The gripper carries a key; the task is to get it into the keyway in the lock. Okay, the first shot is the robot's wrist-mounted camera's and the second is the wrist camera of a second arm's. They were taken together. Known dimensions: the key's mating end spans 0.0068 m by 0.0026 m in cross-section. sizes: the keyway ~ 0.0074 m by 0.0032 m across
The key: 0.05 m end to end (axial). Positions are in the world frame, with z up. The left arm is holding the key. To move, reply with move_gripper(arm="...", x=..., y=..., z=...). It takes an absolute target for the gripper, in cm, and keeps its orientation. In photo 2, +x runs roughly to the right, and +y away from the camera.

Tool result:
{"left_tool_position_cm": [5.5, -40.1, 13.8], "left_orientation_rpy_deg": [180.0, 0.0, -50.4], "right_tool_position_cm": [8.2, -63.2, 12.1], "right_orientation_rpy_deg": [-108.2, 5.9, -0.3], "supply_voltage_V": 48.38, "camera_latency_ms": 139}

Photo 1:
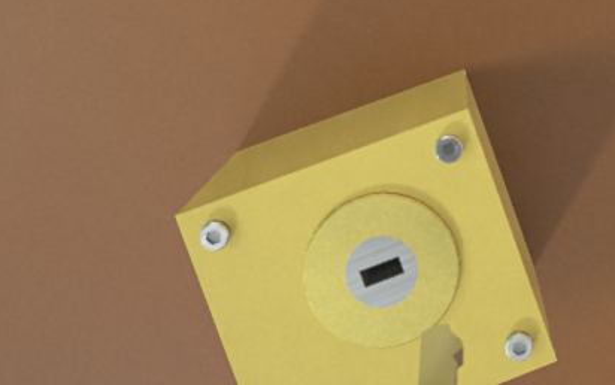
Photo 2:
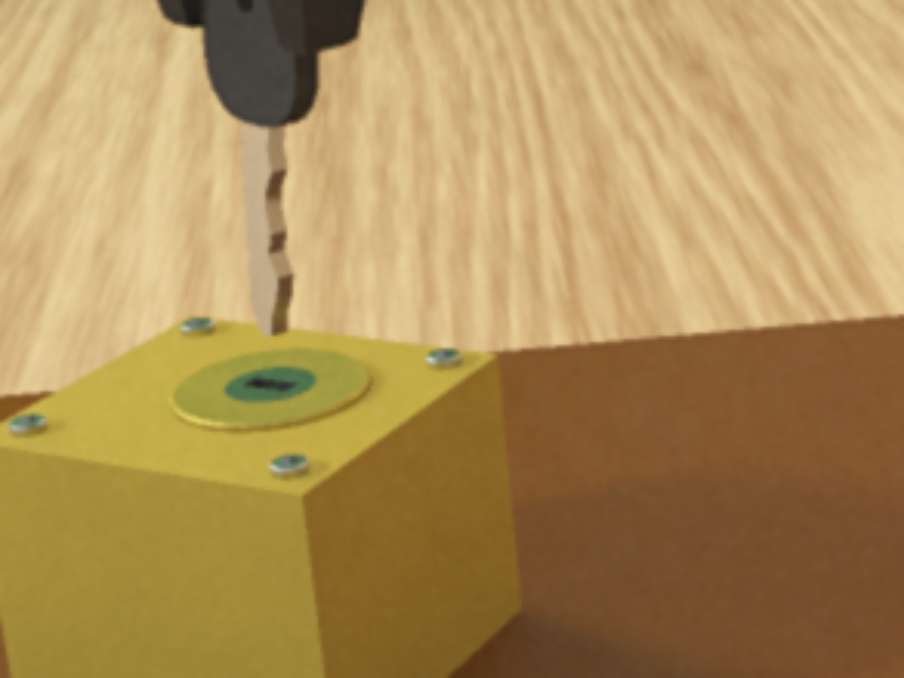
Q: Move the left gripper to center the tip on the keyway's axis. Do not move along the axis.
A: move_gripper(arm="left", x=5.2, y=-38.9, z=13.8)

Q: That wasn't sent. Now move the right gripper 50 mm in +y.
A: move_gripper(arm="right", x=8.2, y=-58.2, z=12.1)
